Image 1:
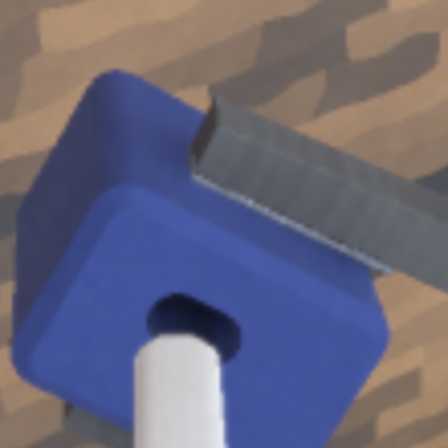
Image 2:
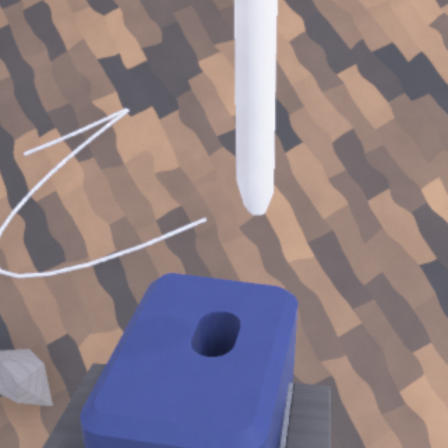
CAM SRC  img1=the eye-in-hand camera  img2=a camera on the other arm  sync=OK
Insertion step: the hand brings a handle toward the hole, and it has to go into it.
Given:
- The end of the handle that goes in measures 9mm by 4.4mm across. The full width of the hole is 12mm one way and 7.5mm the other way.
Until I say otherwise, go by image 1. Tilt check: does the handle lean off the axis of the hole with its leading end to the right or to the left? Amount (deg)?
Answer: 2° right

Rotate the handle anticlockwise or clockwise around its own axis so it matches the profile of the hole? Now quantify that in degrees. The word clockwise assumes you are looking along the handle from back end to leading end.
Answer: 31° clockwise

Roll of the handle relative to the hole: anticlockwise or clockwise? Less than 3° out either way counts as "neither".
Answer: anticlockwise

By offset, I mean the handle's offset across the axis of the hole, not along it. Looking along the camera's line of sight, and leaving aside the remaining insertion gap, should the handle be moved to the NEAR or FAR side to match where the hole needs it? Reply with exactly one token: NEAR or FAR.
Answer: FAR

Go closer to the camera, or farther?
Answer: Farther.

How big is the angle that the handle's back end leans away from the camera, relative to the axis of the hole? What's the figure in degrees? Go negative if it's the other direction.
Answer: 0
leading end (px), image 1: (176, 347)
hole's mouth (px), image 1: (194, 330)
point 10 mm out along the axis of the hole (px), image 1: (199, 364)
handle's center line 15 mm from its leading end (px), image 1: (178, 405)
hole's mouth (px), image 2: (216, 333)
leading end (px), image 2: (254, 207)
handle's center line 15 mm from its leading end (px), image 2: (254, 121)
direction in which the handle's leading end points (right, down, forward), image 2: [-0.04, 0.87, 0.49]
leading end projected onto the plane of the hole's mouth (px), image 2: (252, 313)
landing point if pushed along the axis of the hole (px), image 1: (167, 272)
